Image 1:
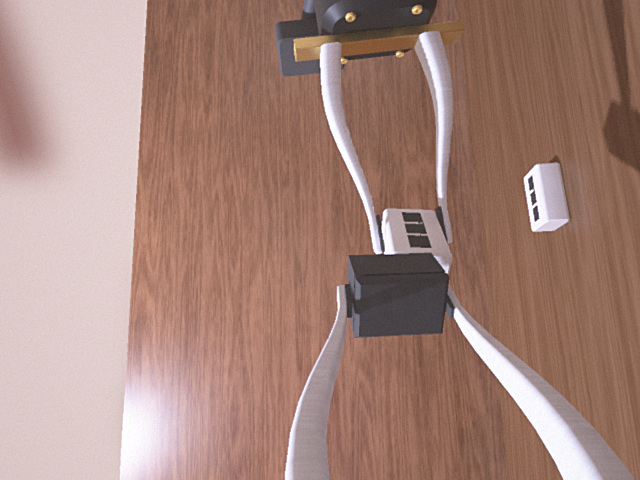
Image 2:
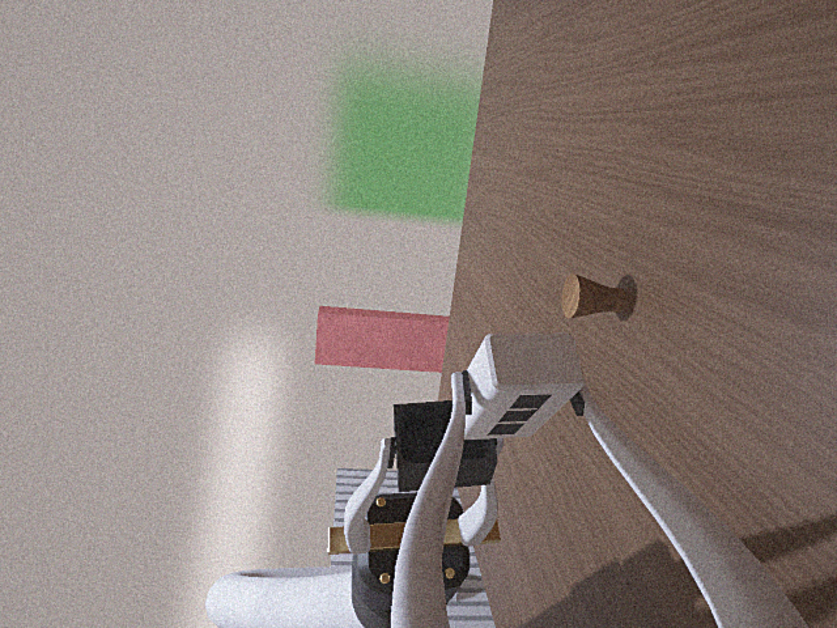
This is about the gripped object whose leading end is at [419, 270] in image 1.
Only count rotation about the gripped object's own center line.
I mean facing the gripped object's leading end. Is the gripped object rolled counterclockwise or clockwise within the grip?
clockwise

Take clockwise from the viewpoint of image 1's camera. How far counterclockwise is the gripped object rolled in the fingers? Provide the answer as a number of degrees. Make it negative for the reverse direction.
-6.4
